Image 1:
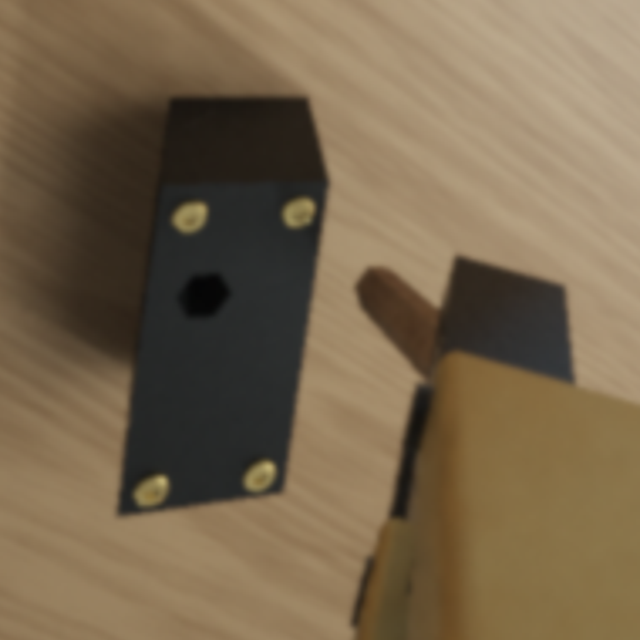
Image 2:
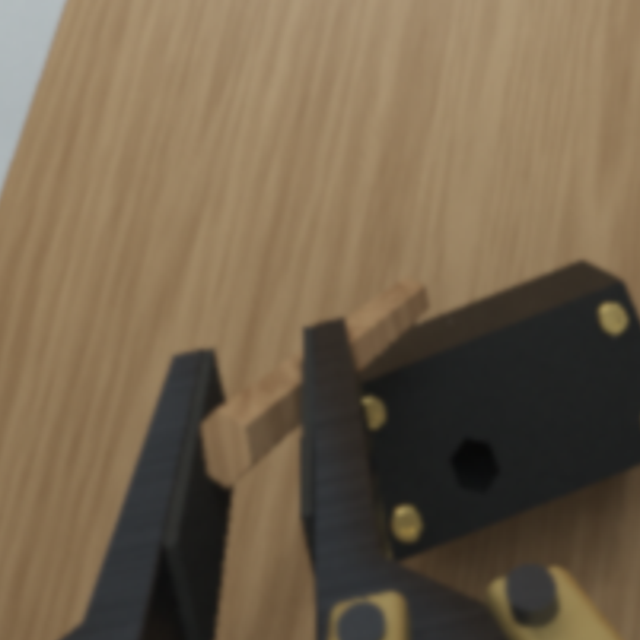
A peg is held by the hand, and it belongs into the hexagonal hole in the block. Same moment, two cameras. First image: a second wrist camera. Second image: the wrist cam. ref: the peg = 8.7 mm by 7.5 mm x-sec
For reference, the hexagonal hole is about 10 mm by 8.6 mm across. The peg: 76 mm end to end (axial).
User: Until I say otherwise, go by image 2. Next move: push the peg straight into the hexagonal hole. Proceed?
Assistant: No. Swing the peg's rear end 20.3 degrees right and 5.4 degrees toward the top of the picture, pivoting on its tip. Turn it 7.6 degrees counterclockwise, as seen from its rear end. Move the peg 11.5 mm right and 29.6 mm toward the bottom of the picture. Then slide it straight in.
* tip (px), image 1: (374, 287)
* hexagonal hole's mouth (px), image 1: (203, 295)
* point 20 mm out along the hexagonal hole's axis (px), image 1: (203, 372)
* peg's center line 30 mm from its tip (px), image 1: (418, 330)
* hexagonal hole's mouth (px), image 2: (474, 465)
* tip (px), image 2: (410, 299)
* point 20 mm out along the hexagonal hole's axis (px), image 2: (486, 504)
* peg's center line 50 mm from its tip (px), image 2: (309, 379)
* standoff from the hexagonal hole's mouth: 2.6 mm
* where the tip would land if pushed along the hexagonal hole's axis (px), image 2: (410, 297)
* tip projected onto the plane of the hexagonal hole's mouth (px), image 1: (372, 279)
